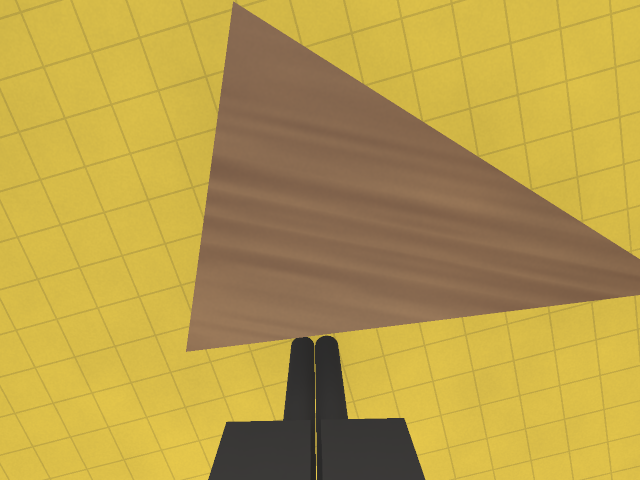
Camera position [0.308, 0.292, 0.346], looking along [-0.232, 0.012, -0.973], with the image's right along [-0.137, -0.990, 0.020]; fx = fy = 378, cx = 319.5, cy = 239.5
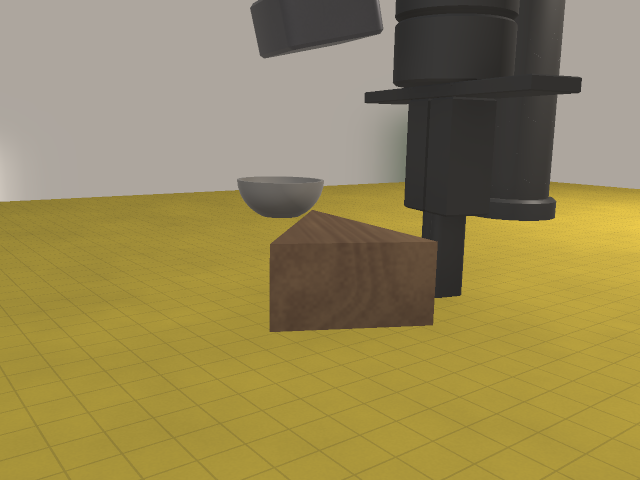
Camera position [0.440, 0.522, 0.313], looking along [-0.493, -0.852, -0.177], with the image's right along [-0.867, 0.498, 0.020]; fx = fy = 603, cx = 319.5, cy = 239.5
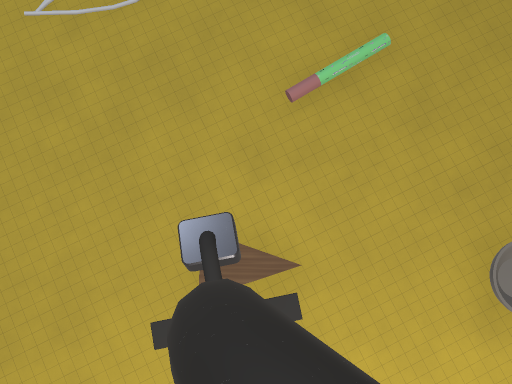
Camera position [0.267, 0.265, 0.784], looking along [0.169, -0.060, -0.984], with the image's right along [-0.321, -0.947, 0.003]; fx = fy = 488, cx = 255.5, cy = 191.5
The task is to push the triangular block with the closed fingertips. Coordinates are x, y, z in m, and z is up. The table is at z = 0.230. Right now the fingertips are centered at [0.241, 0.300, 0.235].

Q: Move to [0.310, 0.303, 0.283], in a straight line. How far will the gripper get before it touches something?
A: About 0.021 m

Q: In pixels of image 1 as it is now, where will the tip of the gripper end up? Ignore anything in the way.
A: [238, 146]

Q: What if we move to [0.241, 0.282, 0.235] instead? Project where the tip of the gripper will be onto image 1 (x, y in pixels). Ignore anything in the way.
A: [369, 354]

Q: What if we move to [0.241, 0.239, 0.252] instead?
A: [533, 364]
